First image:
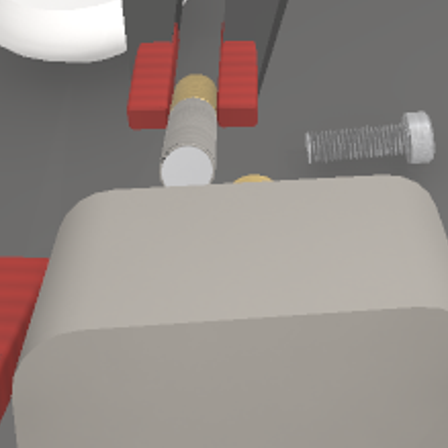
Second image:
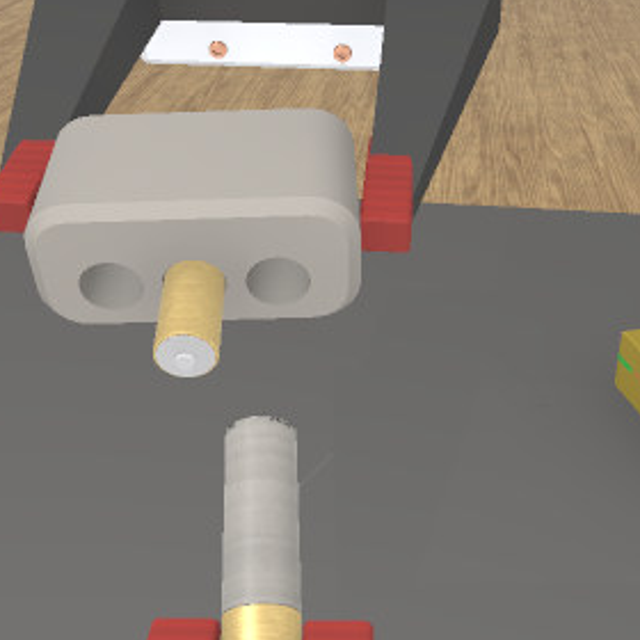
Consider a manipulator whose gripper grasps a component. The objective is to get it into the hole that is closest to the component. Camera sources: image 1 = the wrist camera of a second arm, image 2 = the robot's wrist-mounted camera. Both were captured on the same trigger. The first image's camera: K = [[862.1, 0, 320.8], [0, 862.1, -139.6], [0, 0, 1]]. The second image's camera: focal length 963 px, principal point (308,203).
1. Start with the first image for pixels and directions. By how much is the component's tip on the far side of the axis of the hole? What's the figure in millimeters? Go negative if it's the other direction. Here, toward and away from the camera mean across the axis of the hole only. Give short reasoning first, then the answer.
The first image: tip at (187,171), hole at (160,274)
The second image: tip at (261,431), hole at (278,281)
Let g be the gap along the axis, d the offset away from the first image's camera, and s the offset to the right in the first image
s ≈ 2.5 mm
In the first image it looks 17.5 mm out along the axis: 0.64 g - 0.77 d + 0.01 s = 17.5
In the second image it looks 22.3 mm out along the axis: 0.68 g + 0.71 d + 0.15 s = 22.3
Solving: g = 29.9 mm, d = 2.2 mm
=> 2.2
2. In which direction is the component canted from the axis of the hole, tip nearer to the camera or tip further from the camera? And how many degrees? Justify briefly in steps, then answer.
Tip at (187,171)
30 mm back along its center line: (193,115)
If it were straight, that would be at (195,90)
The difference has a component of 23.9 px further from the camera
At about 4.08 px/mm, that's 23.9 / 4.08 = 5.9 mm
Its rear end leans asin(5.9 / 30) = 11° that way, so its tip points nearer to the camera
=> nearer, 11°
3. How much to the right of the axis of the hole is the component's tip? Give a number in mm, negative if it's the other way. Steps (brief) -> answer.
Tip at (187,171), hole at (160,274)
Gap along the axis ≈ 29.8 mm
Pushed straight in, it lands at (175,286)
Its miss has a component of 16.3 px to the right
Scale that way ≈ 6.57 px/mm
Offset = 16.3 / 6.57 = 2.5 mm
=> 2.5
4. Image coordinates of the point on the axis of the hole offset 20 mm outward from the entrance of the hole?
(170,193)
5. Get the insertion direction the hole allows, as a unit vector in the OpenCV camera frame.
[0.09, 0.25, -0.96]
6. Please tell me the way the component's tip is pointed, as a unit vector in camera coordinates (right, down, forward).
[0.11, 0.05, -0.99]
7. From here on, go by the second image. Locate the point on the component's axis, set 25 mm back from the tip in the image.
(261,603)
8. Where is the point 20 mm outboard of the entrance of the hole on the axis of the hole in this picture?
(275,369)
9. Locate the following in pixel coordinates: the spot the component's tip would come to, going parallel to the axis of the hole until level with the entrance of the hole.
(266,292)
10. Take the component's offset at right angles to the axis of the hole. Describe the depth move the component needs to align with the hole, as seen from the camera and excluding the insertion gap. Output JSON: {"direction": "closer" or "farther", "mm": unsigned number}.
{"direction": "closer", "mm": 2.6}
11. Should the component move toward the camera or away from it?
toward
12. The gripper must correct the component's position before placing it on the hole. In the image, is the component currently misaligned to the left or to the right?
To the left
